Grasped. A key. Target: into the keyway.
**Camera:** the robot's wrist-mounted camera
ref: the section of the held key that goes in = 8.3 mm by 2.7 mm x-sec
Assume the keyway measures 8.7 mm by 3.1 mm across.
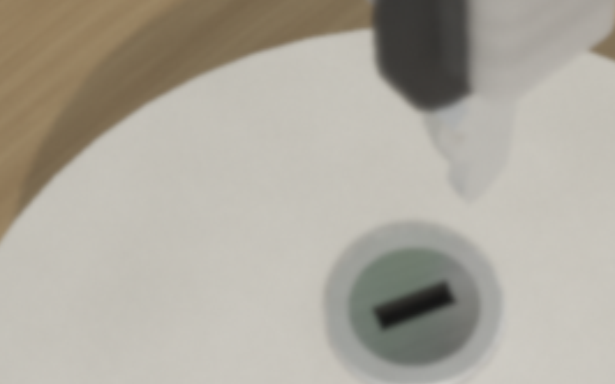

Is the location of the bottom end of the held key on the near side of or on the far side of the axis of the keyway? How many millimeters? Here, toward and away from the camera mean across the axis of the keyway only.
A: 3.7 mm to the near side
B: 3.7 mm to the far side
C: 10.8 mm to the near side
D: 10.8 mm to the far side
D
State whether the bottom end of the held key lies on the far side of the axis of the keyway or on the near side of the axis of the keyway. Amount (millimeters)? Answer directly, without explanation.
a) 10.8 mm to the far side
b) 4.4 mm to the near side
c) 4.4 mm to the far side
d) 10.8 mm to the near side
a
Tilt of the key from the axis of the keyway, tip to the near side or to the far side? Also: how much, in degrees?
Far side, 2°
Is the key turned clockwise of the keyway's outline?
No.
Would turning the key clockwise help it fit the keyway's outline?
Yes.
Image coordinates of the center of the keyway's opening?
(414, 305)
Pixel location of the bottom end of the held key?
(468, 190)
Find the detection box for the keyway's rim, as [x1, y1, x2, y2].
[370, 279, 457, 332]
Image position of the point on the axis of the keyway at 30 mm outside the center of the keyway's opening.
(406, 140)
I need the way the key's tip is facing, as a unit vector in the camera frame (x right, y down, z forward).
[-0.06, 0.36, 0.93]
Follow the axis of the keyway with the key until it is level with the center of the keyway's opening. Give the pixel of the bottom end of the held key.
(467, 219)
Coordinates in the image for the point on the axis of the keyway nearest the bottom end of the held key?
(412, 279)
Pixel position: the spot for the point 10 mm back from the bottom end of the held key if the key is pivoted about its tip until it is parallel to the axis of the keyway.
(471, 135)
